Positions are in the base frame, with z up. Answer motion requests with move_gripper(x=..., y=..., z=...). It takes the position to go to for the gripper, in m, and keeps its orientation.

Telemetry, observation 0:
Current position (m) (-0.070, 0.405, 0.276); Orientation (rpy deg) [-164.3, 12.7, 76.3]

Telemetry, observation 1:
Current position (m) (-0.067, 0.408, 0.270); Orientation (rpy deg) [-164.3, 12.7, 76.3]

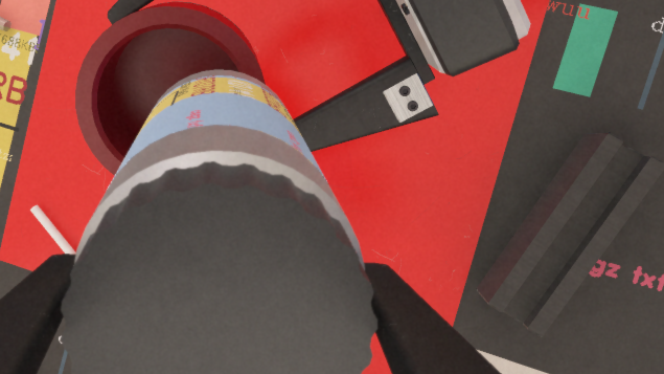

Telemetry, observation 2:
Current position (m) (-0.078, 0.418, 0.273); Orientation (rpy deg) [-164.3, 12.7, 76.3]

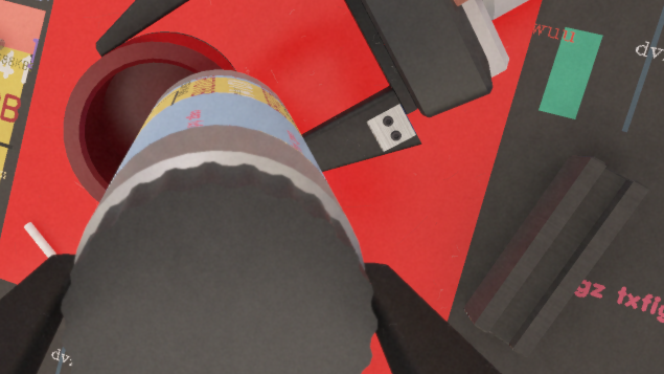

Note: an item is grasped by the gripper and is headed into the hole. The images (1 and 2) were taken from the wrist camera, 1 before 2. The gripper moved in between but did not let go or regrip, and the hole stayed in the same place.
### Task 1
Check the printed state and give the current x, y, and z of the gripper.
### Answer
(-0.078, 0.418, 0.273)
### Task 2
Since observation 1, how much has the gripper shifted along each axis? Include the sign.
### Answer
(-0.011, 0.010, 0.003)
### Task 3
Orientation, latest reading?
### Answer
[-164.3, 12.7, 76.3]
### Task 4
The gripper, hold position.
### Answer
move_gripper(x=-0.078, y=0.418, z=0.273)
